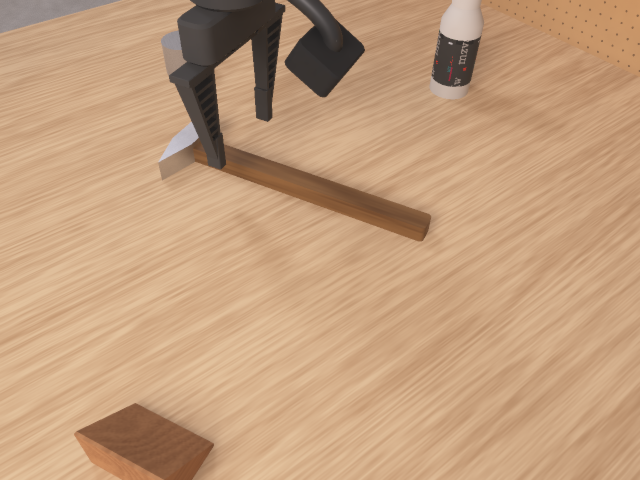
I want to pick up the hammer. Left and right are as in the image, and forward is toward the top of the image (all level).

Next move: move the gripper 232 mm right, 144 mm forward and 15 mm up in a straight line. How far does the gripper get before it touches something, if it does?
About 193 mm
